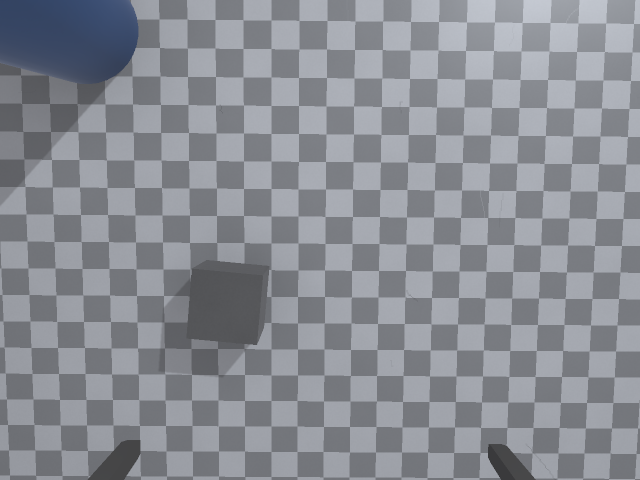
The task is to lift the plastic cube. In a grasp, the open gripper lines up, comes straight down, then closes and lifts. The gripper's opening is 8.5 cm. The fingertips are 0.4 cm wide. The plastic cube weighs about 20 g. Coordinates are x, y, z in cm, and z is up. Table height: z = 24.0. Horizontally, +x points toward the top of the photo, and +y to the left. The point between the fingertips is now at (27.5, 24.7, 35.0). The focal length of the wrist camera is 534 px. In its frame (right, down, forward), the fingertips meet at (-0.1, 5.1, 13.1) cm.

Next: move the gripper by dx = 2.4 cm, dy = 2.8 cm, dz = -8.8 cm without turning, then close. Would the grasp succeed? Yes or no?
Yes
